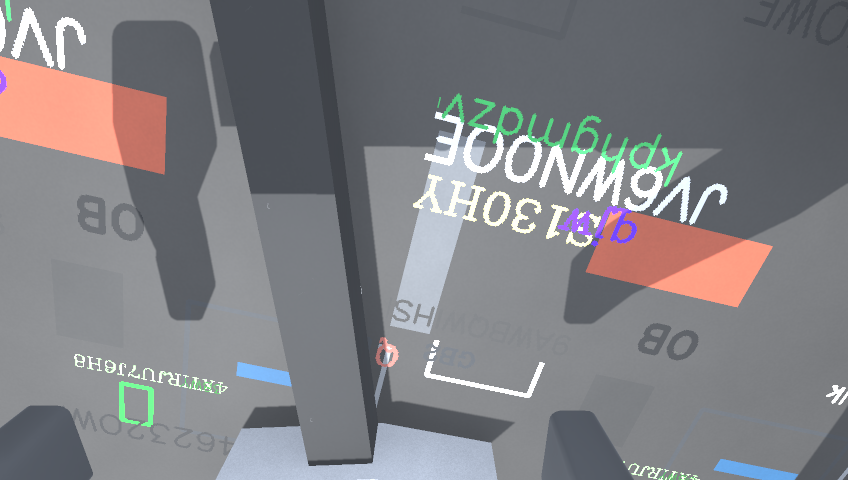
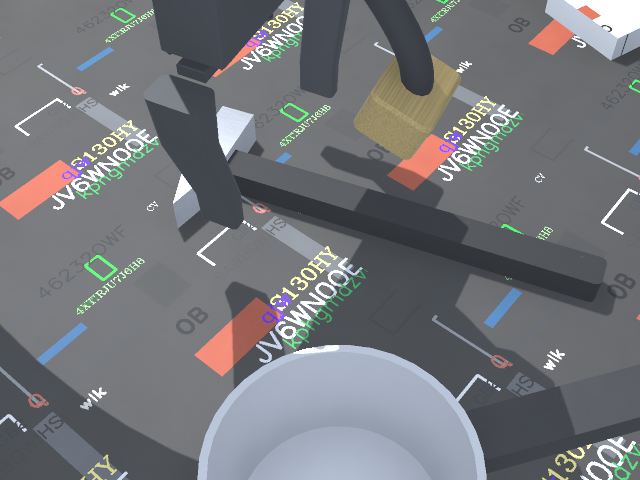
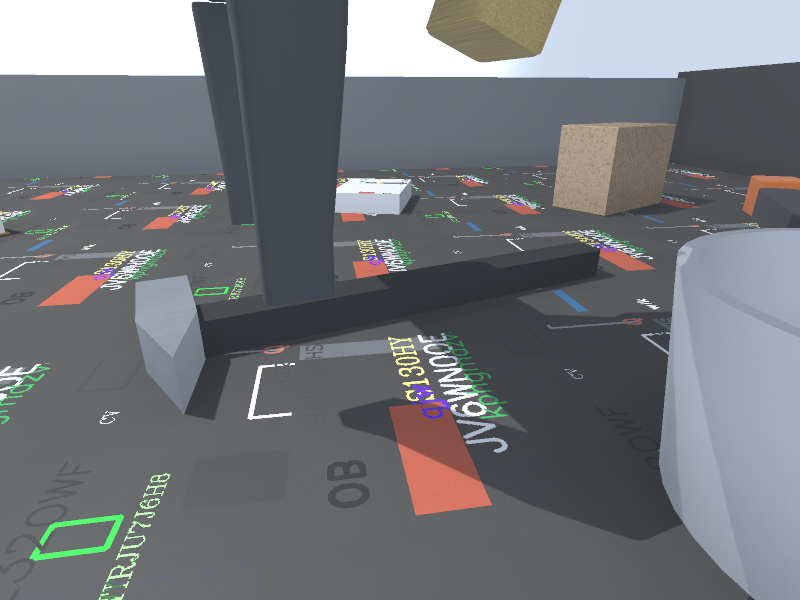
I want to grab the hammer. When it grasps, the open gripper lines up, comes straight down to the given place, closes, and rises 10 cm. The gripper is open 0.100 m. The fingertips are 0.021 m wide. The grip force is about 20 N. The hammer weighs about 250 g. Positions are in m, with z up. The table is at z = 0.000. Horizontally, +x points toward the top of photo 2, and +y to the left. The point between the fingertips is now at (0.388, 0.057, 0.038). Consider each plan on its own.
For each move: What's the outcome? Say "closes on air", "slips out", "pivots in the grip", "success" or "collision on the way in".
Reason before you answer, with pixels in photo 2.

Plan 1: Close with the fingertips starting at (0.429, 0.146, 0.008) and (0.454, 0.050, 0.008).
Open fingertips: (131, 137) and (292, 108)
Their height above the table: 0.008 m
Way in: clear.
The fingers overlap it by 0.013 m from their tips.
They meet a corner or a slope.
That's too steep for friction to hold.
Answer: slips out

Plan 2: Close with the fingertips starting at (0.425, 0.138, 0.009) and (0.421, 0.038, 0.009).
Open fingertips: (143, 141) and (310, 144)
Their height above the table: 0.009 m
Way in: clear.
The fingers overlap it by 0.012 m from their tips.
Width at the pads: 0.028 m
Once gripped, the pads press on it head-on.
Weight: about 250 g
Center of mass: (242, 167), 0.024 m horizontally from the middle of where it's gripped
The pads can hold that.
Answer: success

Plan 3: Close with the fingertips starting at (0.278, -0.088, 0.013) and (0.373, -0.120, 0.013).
Open fingertips: (569, 345) and (594, 199)
Their height above the table: 0.013 m
Way in: clear.
The fingers overlap it by 0.003 m from their tips.
Width at the pads: 0.019 m
Once gripped, the pads press on it head-on.
Weight: about 250 g
Center of mass: (242, 167), 0.197 m horizontally from the middle of where it's gripped
That's more twist than the pads can resist.
Answer: pivots in the grip

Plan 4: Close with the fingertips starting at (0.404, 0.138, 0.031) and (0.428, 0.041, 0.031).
Open fingertips: (132, 139) and (304, 108)
Their height above the table: 0.031 m
Way in: clear.
Between the pads: nothing. They close 0.010 m short of it.
Answer: closes on air

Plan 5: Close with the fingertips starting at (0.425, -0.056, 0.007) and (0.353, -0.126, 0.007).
Open fingertips: (468, 141) and (611, 232)
Their height above the table: 0.007 m
Way in: clear.
Between the pads: nothing. They close 0.018 m to the side of it.
Answer: closes on air
